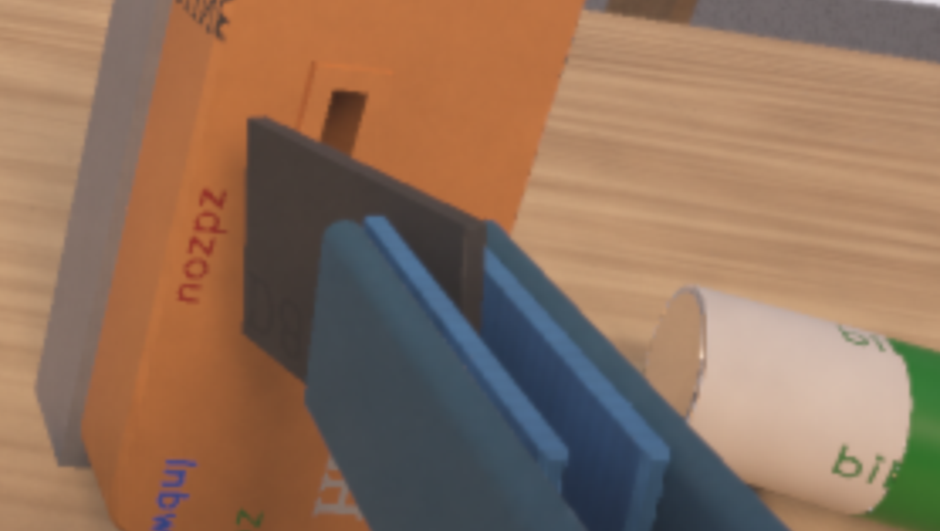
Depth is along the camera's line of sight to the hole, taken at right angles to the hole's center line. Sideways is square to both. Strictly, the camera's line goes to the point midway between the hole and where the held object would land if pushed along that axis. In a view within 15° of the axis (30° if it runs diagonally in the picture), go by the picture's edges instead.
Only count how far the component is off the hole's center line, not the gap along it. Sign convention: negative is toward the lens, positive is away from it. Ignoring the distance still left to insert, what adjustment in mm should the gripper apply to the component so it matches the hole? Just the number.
6.5
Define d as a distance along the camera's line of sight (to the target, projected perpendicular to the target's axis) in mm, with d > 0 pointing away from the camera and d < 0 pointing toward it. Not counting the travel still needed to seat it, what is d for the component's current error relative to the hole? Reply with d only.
-6.5
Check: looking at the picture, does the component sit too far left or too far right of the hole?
Too far left
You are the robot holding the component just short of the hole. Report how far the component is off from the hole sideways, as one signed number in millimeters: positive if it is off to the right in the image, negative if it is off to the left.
-7.4 mm
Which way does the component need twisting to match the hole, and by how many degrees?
Clockwise, 9°
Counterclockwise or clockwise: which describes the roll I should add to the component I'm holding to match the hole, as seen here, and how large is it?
Clockwise, 9°.
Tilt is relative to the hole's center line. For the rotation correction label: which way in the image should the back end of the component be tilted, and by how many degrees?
Left, 13°
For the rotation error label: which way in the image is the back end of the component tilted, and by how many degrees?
Right, 13°
